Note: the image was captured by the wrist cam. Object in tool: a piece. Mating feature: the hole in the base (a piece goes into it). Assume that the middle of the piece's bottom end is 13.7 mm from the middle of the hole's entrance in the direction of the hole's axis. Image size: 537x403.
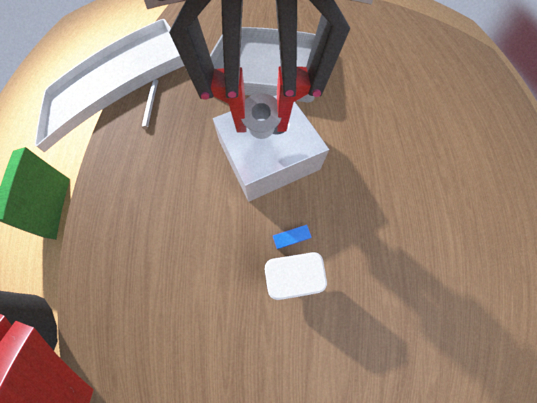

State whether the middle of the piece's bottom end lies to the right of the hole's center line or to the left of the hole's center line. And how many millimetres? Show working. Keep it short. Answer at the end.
Leading end at (261, 126), hole at (276, 124)
Gap along the axis ≈ 13.7 mm
Pushed straight in, it lands at (261, 136)
Its miss has a component of 14.1 px to the left
Scale that way ≈ 1.23 px/mm
Offset = 14.1 / 1.23 = 11.5 mm
Final answer: 11.5 mm left
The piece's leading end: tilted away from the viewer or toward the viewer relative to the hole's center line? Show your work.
If it were straight, the piece would be seen about 38° from end-on
It's seen about 19° from end-on
Its tail end leans 38 - 19 = 19° toward the viewer, so its leading end points away from the viewer
Final answer: away
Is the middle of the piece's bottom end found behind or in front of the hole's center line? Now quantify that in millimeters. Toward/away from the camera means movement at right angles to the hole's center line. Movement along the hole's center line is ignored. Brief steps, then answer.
Leading end at (261, 126), hole at (276, 124)
Gap along the axis ≈ 13.7 mm
Pushed straight in, it lands at (261, 136)
Its miss has a component of 12.9 px toward the viewer
Scale that way ≈ 0.96 px/mm
Offset = 12.9 / 0.96 = 13.4 mm
Final answer: 13.4 mm in front
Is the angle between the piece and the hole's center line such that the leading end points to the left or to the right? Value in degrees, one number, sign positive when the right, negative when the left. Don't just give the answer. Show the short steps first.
Leading end at (261, 126)
20 mm back along its center line: (261, 116)
If it were straight, that would be at (261, 108)
The difference has a component of 0.5 px to the right
At about 1.48 px/mm, that's 0.5 / 1.48 = 0.3 mm
Its tail end leans asin(0.3 / 20) = 1° that way, so its leading end points to the left
Final answer: -1
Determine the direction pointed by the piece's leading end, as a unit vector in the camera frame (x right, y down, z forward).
[-0.02, 0.01, 1.00]
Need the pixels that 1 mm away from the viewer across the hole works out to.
0.9
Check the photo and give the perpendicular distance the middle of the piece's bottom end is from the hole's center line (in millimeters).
17.7
